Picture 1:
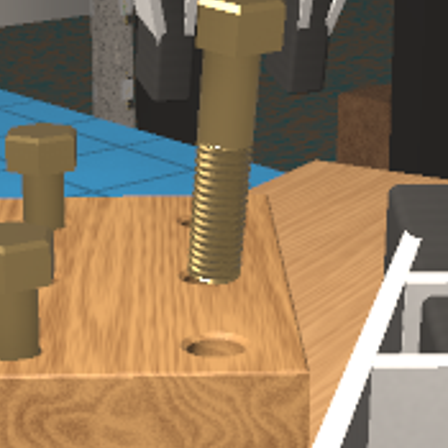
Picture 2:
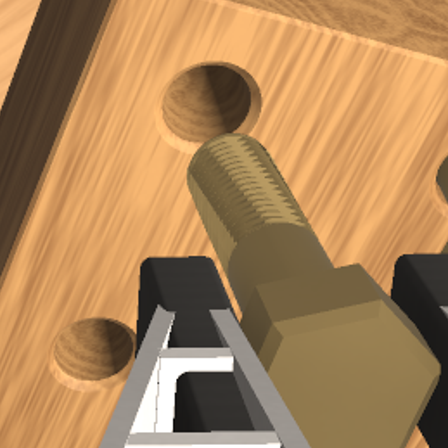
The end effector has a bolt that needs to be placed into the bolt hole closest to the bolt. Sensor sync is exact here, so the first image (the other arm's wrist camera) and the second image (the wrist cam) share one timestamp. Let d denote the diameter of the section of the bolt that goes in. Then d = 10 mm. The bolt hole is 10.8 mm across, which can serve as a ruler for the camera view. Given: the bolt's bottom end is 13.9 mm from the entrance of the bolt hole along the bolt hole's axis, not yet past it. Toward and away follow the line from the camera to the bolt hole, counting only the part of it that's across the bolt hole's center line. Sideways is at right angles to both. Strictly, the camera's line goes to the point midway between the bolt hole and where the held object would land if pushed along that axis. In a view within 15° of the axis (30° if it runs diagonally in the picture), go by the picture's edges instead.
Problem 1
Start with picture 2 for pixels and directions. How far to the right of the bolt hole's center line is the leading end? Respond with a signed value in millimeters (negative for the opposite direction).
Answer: 0

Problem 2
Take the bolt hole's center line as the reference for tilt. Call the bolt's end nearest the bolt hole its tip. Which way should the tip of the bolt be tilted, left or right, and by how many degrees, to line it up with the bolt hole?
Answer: Right, 3.2 degrees

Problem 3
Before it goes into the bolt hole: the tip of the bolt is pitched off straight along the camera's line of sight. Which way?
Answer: Away from the lens

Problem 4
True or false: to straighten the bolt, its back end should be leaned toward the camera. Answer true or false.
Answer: false

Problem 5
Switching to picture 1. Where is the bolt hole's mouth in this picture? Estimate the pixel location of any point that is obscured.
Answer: [215, 344]

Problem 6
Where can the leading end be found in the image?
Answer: [213, 272]

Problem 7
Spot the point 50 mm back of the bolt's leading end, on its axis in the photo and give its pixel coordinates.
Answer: [236, 8]

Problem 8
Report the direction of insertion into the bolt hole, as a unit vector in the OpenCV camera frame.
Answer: [0.01, 0.95, 0.33]

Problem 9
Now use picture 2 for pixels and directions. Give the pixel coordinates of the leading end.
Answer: [229, 172]

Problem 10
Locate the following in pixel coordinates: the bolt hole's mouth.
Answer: [208, 109]

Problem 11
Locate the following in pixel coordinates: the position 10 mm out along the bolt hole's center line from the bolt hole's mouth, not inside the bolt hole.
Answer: [222, 152]

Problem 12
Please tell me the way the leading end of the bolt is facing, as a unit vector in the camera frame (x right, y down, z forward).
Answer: [0.00, -0.46, 0.89]

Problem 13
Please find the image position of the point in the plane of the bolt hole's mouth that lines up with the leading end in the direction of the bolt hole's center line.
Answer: [209, 110]

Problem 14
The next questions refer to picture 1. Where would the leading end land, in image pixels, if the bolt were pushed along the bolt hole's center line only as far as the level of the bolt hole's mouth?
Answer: [214, 344]
